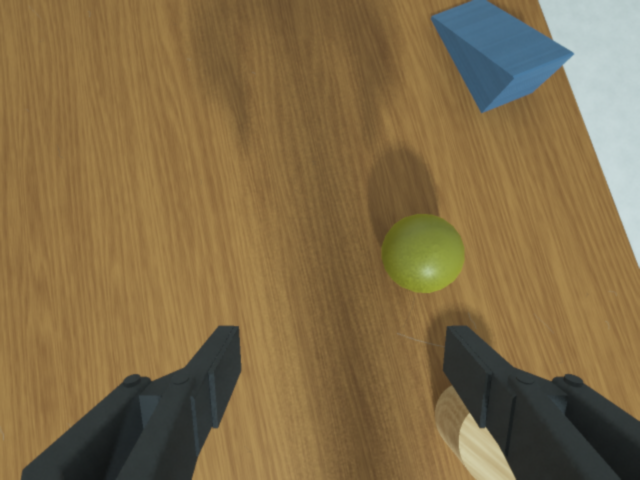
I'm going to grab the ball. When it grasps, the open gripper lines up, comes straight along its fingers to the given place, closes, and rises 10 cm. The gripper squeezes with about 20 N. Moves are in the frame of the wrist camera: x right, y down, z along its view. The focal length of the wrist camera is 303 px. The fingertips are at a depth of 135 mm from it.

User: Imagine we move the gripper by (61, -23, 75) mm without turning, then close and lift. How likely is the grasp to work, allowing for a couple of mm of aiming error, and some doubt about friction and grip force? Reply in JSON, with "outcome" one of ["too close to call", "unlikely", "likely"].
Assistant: {"outcome": "likely"}
